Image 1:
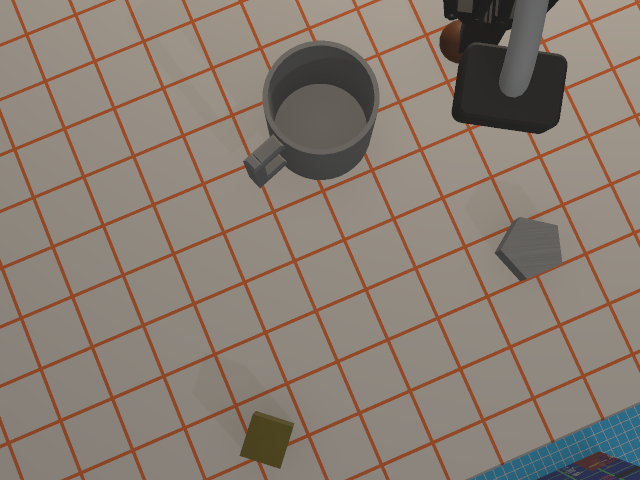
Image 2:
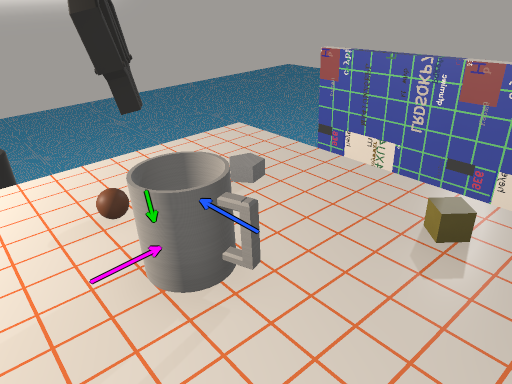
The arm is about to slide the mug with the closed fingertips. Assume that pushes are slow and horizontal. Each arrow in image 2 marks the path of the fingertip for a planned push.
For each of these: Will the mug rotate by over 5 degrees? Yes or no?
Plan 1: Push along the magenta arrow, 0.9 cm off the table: Yes
